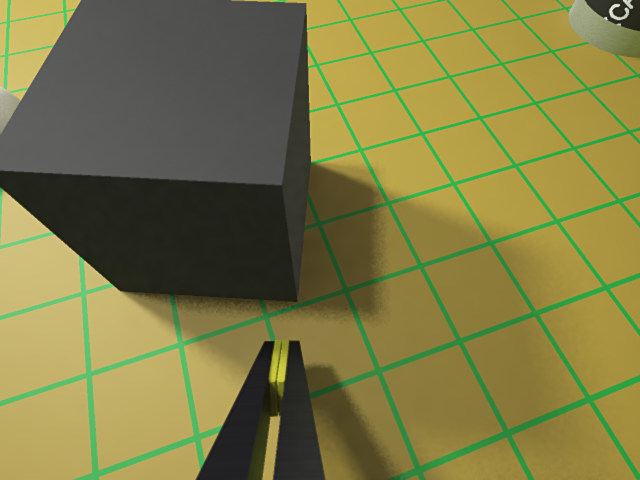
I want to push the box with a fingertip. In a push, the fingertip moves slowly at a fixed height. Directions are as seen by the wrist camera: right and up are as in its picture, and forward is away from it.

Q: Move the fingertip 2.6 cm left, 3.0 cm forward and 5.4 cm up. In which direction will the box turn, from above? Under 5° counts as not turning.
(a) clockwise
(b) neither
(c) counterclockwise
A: c

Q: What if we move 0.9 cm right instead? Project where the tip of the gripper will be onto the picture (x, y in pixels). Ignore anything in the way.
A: (311, 355)
